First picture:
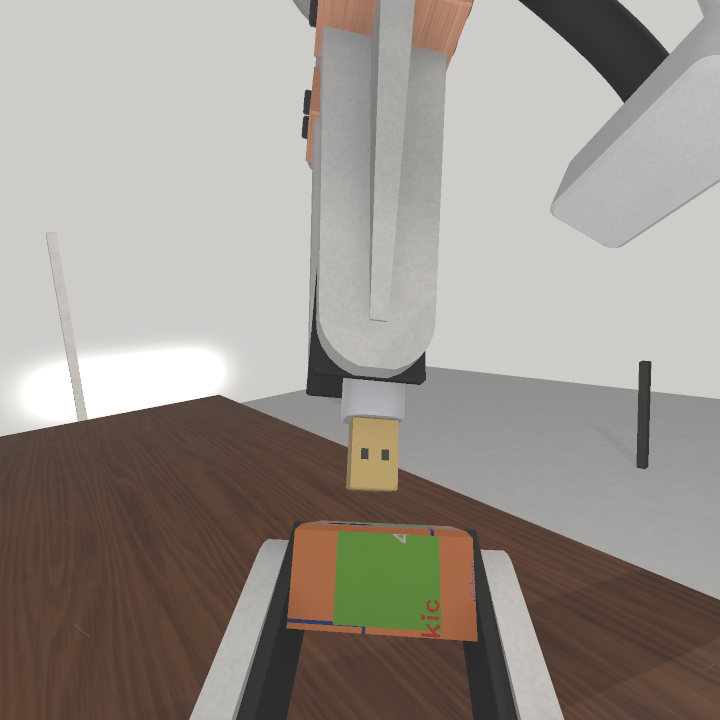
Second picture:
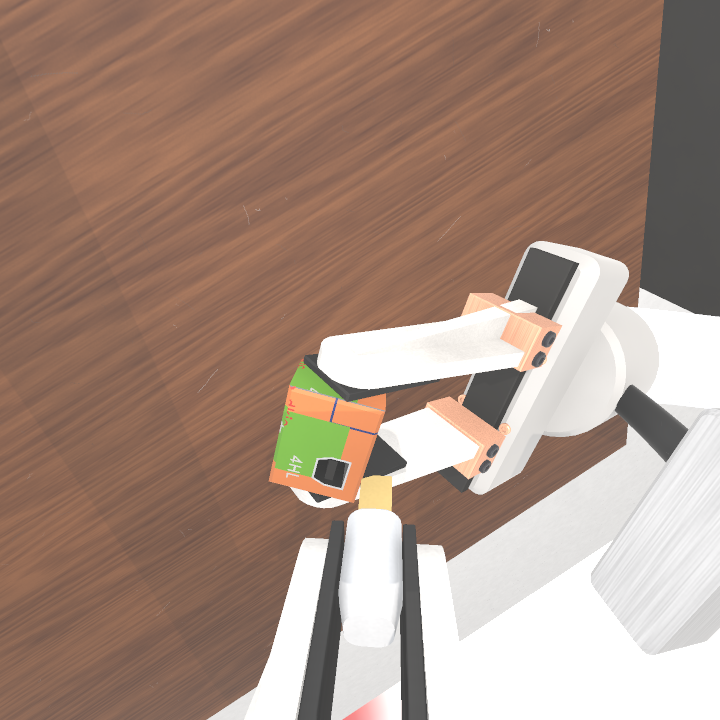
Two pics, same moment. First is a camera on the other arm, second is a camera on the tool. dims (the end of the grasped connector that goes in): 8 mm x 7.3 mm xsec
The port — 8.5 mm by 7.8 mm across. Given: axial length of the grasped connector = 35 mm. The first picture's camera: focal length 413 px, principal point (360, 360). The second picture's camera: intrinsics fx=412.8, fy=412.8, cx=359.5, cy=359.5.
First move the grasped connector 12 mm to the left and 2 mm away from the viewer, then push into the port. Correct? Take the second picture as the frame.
No. Roll the grasped connector 15° clockwise, as seen from its rear end. Then make that move, and push it straight in.
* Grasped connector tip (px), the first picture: (369, 490)
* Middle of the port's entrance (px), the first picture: (351, 524)
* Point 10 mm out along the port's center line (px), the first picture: (353, 471)
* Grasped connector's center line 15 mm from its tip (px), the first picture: (372, 405)
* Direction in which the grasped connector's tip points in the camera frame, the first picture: [-0.04, 0.94, -0.34]
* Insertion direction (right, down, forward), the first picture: [-0.04, 0.94, -0.34]
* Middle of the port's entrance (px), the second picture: (330, 472)
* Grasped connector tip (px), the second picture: (376, 487)
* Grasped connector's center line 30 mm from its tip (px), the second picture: (370, 605)
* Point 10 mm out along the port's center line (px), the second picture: (324, 500)
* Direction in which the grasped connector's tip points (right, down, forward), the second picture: [0.07, -0.42, 0.91]
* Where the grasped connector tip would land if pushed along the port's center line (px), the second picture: (377, 471)
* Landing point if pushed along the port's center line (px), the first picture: (368, 527)
